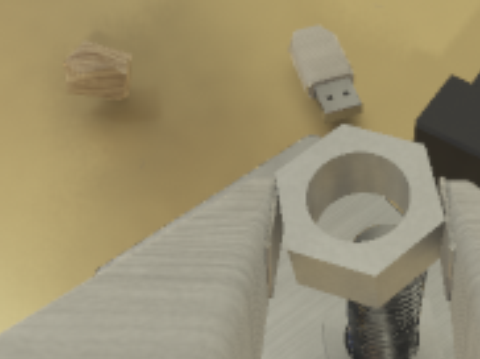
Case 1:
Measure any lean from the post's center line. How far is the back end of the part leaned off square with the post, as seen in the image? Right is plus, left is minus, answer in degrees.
-3.3°

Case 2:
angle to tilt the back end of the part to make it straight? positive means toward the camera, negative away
-4.5°

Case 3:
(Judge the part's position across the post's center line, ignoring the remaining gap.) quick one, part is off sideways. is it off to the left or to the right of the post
to the left

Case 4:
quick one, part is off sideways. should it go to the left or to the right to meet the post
to the right

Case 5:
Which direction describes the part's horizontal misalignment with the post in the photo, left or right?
Left

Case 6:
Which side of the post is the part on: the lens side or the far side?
the lens side
